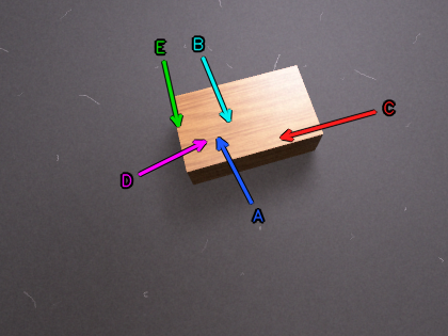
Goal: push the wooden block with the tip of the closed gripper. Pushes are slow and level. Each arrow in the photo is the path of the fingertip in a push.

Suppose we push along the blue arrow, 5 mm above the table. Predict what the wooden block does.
It slides, and turns clockwise by about 25° (seen from above).
